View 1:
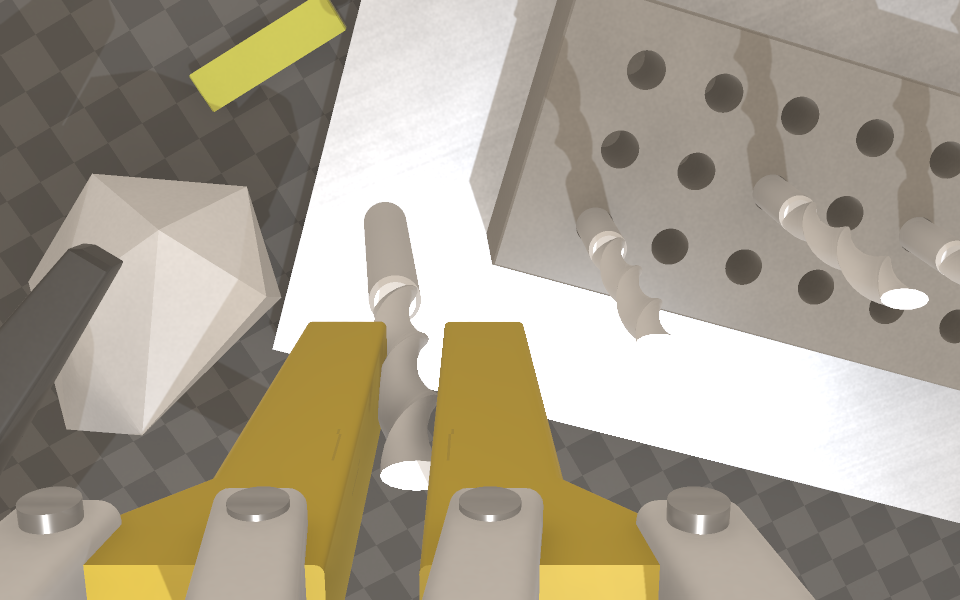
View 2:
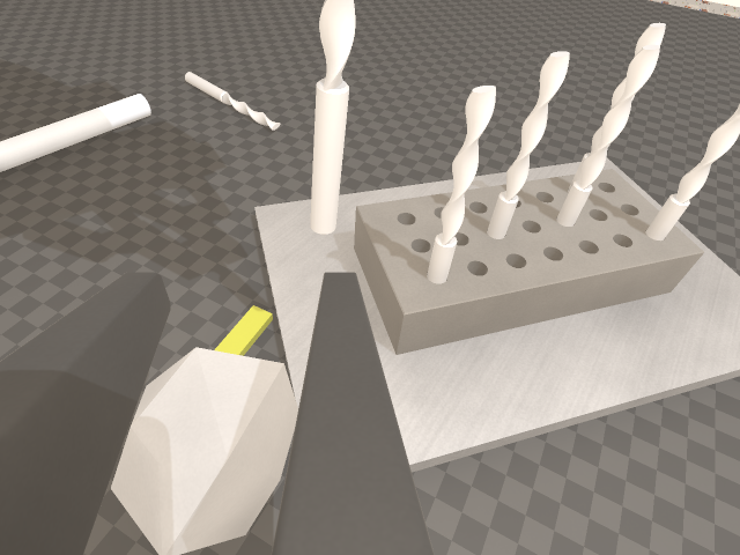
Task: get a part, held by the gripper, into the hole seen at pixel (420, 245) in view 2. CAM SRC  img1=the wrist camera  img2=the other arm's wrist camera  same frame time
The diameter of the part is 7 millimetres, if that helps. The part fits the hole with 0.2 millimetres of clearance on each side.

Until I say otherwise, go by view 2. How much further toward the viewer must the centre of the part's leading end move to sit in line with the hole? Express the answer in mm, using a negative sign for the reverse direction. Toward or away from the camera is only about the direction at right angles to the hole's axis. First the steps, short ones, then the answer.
View 2: leading end at (322, 227), hole at (420, 245)
View 1: leading end at (385, 221), hole at (620, 149)
Let g be the gap along the axis, d the offset away from view 2's camera, and s the offset to the right in view 2
s ≈ -31.3 mm
In view 2 it looks -0.1 mm out along the axis: 0.74 g + 0.67 d + 0.08 s = -0.1
In view 1 it looks -36.8 mm across the axis (right is positive): 0.98 d + 0.19 s = -36.8
Solving: g = 31.8 mm, d = -31.5 mm
So: -31.5
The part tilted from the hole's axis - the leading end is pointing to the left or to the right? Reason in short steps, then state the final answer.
Leading end at (322, 227)
50 mm back along its center line: (336, 32)
If it were straight, that would be at (319, 31)
The difference has a component of 17.1 px to the right
At about 5.15 px/mm, that's 17.1 / 5.15 = 3.3 mm
Its rear end leans asin(3.3 / 50) = 4° that way, so its leading end points to the left
So: Left
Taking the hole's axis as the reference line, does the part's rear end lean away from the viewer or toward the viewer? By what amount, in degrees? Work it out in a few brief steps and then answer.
Leading end at (322, 227)
50 mm back along its center line: (336, 32)
If it were straight, that would be at (319, 31)
The difference has a component of 2.3 px away from the viewer
At about 2.06 px/mm, that's 2.3 / 2.06 = 1.1 mm
Its rear end leans asin(1.1 / 50) = 1° that way, so its leading end points toward the viewer
So: 1° away
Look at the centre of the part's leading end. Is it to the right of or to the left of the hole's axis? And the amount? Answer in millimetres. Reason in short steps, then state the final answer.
Leading end at (322, 227), hole at (420, 245)
Gap along the axis ≈ 32.2 mm
Pushed straight in, it lands at (324, 302)
Its miss has a component of 89.8 px to the left
Scale that way ≈ 2.87 px/mm
Offset = 89.8 / 2.87 = 31.3 mm
So: 31.3 mm left
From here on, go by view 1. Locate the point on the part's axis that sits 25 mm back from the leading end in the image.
(390, 267)
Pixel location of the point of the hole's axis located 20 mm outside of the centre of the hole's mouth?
(638, 171)
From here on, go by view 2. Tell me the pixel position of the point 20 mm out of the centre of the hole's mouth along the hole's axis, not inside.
(429, 202)
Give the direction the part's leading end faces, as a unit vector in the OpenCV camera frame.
[-0.12, 0.68, 0.73]
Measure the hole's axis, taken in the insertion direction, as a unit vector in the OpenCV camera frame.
[-0.05, 0.67, 0.74]
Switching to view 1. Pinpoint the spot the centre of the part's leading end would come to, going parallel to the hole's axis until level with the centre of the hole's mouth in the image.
(390, 179)
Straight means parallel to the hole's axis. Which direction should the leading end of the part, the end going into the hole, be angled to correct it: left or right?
right
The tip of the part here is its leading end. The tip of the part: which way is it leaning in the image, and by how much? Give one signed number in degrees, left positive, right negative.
4°
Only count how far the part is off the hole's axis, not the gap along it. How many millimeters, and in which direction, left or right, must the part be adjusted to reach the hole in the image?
44.1 mm, right
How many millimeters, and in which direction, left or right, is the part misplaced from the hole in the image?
44.1 mm, left
